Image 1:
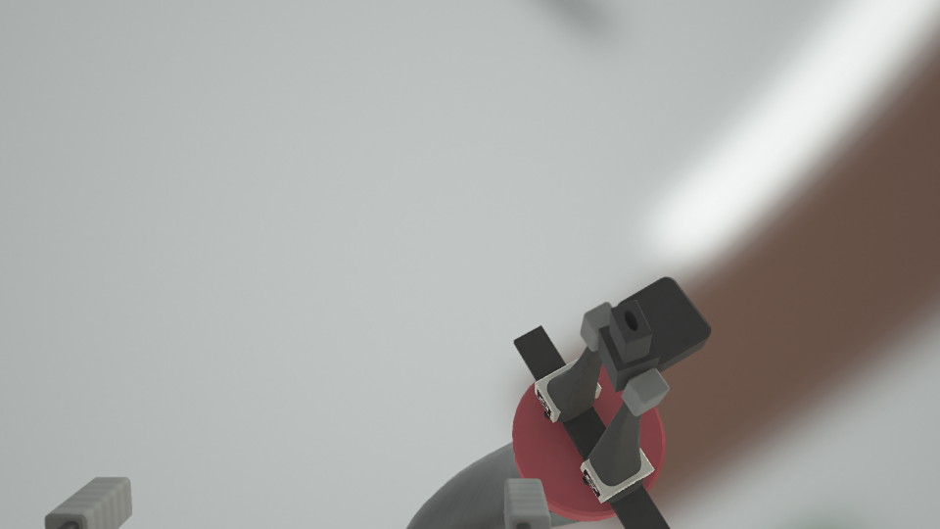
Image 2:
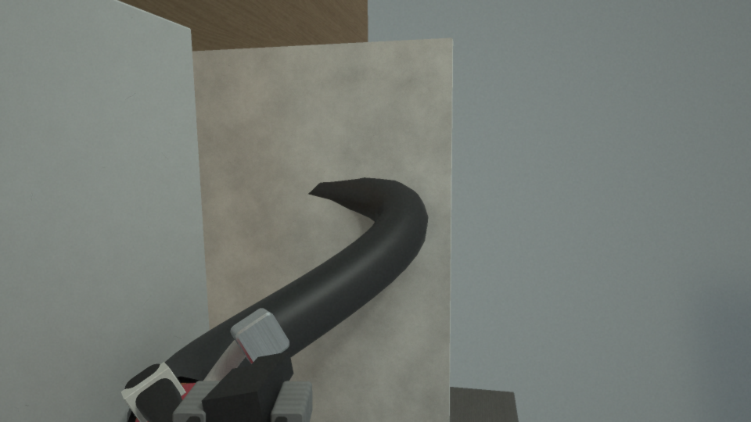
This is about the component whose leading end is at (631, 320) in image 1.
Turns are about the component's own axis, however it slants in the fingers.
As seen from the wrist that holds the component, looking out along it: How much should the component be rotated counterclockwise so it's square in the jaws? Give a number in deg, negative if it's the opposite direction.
-11

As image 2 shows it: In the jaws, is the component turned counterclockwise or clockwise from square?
Counterclockwise

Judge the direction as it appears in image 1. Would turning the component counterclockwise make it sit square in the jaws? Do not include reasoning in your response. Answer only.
Yes

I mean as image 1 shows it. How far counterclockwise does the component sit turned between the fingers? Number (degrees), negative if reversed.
-11
